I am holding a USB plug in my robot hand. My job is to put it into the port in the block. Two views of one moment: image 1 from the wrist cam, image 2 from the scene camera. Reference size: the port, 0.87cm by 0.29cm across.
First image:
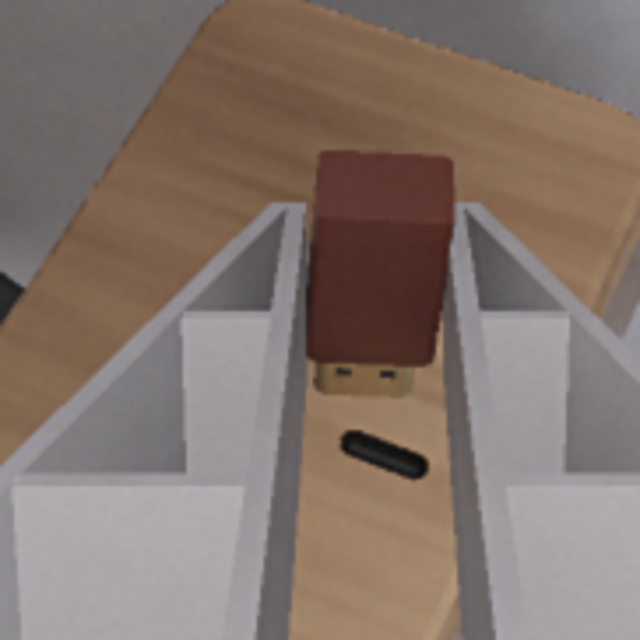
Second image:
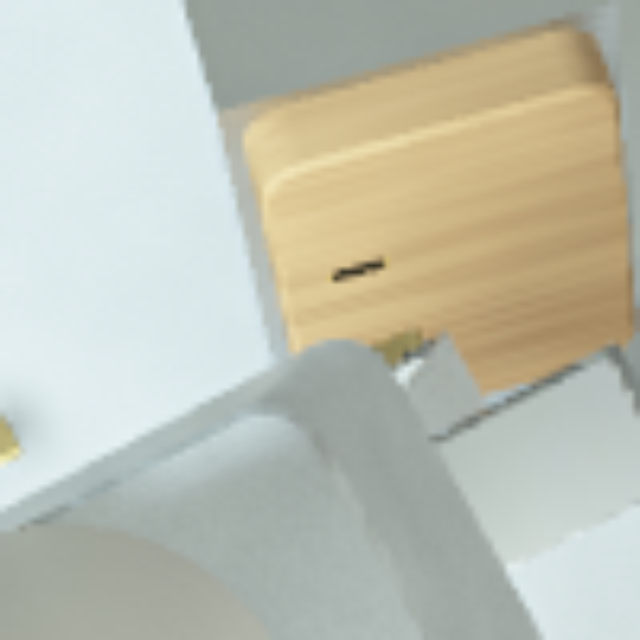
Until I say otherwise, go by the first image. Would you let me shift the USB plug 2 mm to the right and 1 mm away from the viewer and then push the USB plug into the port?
No. Swing the USB plug's back end 4° to the left and 7° toward the viewer, pivoting on its tip. Turn it 24° clockwise, as seen from its back end. Then make that move, and guide it straight in.
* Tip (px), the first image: (362, 386)
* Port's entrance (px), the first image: (383, 454)
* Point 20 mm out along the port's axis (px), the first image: (386, 331)
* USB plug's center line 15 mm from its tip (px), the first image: (376, 267)
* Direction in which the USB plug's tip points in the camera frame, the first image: [-0.08, 0.68, 0.73]
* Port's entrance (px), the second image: (359, 269)
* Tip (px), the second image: (393, 339)
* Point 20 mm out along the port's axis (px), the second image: (398, 393)
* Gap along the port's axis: 13 mm
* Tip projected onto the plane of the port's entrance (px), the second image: (368, 261)
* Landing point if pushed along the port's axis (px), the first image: (362, 461)
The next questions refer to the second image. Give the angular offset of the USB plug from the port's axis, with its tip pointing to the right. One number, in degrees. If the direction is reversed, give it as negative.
1
